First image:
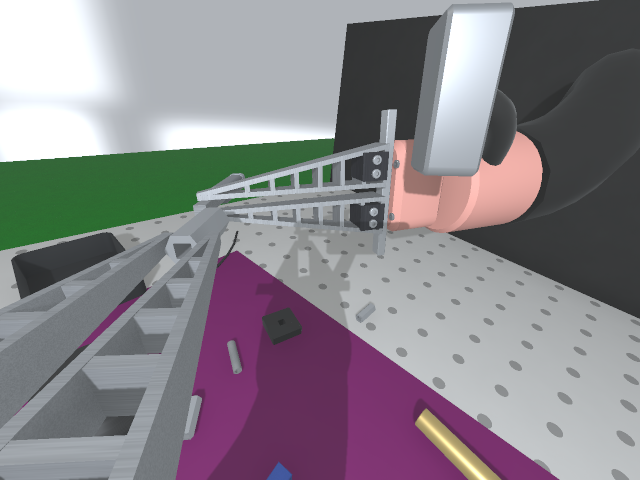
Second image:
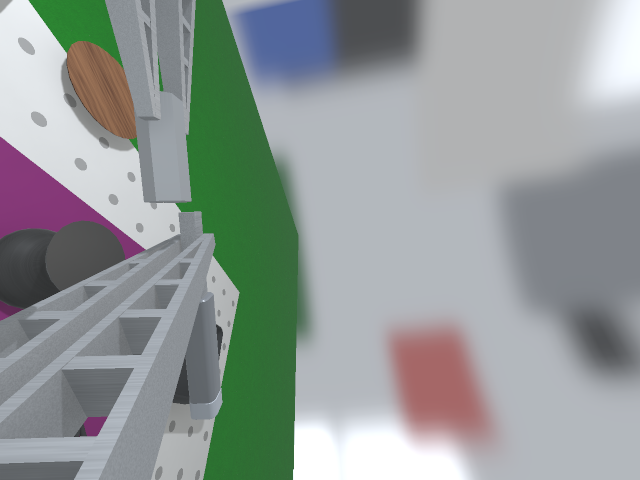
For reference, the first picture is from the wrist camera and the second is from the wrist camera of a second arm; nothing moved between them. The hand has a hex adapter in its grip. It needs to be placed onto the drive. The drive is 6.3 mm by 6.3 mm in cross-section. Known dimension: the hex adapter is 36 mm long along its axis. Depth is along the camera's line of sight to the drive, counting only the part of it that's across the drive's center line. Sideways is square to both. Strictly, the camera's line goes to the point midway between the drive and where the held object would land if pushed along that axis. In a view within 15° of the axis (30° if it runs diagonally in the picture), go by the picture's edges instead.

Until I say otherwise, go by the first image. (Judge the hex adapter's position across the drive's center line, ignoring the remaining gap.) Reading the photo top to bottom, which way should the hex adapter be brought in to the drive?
Toward the top
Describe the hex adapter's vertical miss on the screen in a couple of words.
Too far down
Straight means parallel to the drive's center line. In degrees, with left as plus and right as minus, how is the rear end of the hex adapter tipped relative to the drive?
+2.5°
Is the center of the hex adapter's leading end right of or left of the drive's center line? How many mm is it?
Right, 8.2 mm
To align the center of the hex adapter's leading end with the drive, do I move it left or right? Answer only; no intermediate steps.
Left
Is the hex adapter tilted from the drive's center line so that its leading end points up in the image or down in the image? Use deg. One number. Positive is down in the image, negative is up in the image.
-1.3
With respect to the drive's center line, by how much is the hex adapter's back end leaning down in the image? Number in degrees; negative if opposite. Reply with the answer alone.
1.3
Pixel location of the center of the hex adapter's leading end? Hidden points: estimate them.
(215, 219)
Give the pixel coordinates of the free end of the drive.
(200, 211)
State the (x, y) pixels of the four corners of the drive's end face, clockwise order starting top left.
(192, 205), (205, 205), (207, 216), (195, 217)
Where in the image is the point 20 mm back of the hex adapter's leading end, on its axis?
(199, 235)
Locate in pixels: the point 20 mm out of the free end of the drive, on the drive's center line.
(184, 224)
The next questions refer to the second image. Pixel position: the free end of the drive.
(190, 212)
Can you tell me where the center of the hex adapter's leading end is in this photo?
(168, 202)
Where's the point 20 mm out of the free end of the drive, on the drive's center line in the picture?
(185, 159)
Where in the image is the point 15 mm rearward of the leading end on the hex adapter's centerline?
(164, 159)
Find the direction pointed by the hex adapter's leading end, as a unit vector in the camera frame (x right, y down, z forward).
[0.03, 0.99, 0.12]
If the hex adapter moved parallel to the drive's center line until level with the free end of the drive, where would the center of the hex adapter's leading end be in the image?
(169, 213)
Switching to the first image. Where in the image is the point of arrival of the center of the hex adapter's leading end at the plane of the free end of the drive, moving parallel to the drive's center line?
(217, 217)
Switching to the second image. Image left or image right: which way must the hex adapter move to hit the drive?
Image right
